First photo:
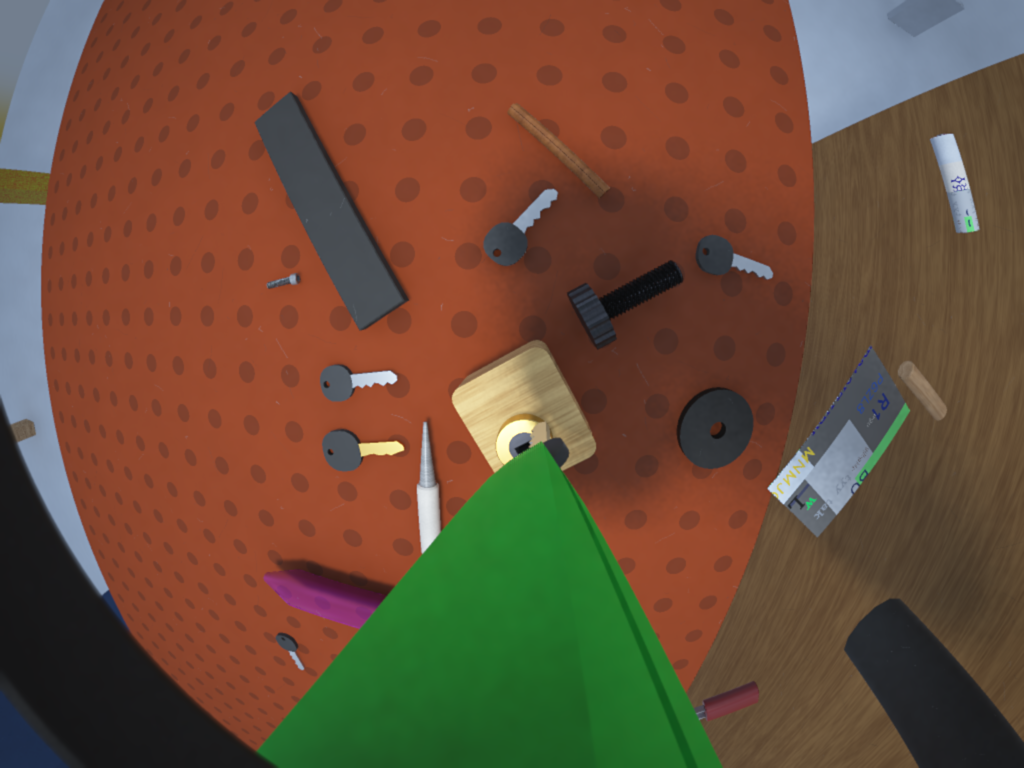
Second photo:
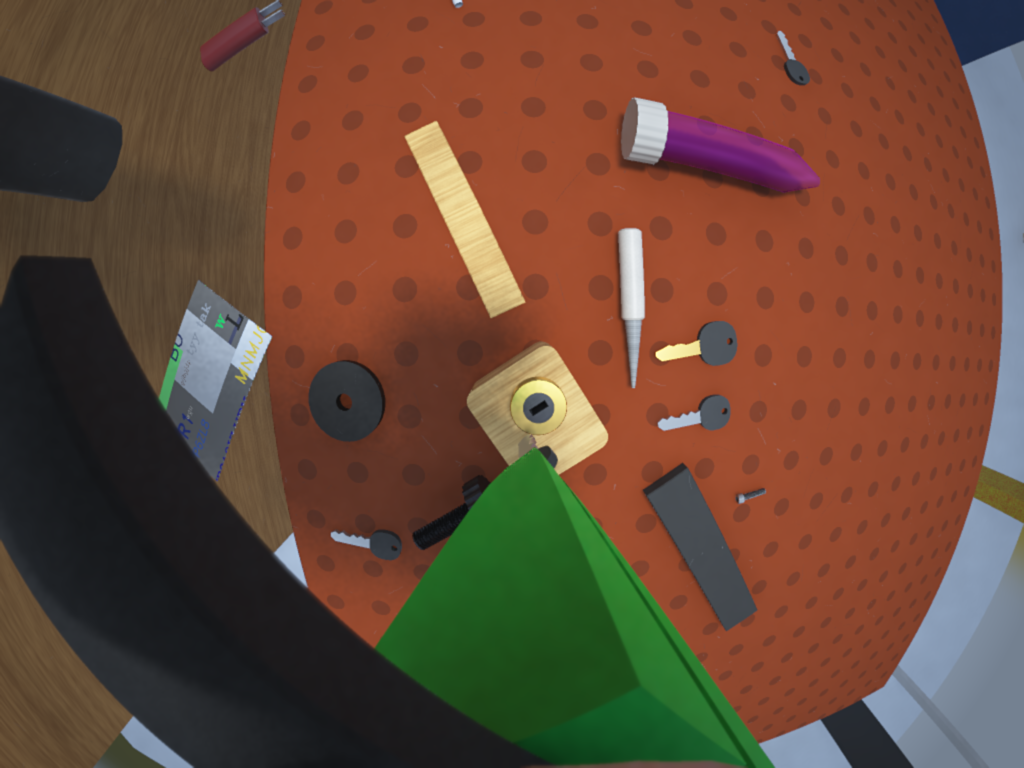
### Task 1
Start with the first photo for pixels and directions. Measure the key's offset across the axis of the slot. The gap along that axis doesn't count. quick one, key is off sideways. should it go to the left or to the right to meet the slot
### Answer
to the left

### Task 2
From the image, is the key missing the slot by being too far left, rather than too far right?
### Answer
No

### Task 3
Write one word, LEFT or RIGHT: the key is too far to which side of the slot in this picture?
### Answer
RIGHT

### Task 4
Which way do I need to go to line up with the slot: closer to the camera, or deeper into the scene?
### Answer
Deeper into the scene.

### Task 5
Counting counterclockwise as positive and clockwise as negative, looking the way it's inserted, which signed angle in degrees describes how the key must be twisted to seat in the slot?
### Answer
-5°

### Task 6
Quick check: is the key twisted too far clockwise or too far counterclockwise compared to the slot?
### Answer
counterclockwise
